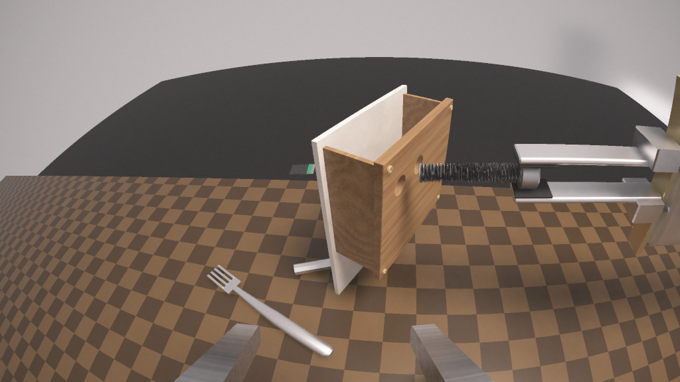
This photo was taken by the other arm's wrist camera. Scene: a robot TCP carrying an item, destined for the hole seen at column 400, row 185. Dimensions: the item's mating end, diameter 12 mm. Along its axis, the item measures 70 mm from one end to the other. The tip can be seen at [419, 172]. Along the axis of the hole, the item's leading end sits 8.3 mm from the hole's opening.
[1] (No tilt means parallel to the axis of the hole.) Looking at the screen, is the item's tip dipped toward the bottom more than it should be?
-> Yes
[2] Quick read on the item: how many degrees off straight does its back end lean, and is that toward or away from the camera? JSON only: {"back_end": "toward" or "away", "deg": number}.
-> {"back_end": "away", "deg": 9}
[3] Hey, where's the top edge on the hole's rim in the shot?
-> [404, 174]
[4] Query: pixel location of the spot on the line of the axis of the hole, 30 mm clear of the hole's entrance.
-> [446, 203]
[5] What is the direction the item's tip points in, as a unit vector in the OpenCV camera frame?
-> [-0.92, 0.00, 0.39]
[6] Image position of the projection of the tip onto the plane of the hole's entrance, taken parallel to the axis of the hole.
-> [407, 168]
